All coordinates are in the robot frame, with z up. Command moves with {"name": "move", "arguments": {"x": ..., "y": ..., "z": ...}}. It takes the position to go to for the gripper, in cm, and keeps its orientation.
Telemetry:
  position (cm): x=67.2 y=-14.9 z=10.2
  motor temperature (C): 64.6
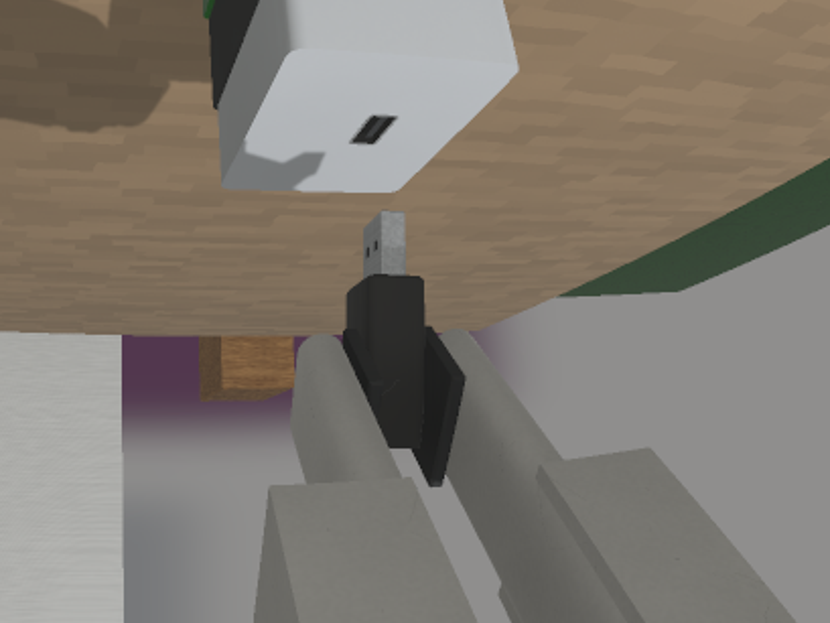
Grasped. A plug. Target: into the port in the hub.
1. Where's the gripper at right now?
x=67.2 y=-14.9 z=10.2

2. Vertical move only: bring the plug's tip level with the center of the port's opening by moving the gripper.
{"name": "move", "arguments": {"x": 67.2, "y": -14.9, "z": 8.4}}

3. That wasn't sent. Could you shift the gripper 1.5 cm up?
{"name": "move", "arguments": {"x": 67.2, "y": -14.9, "z": 11.7}}
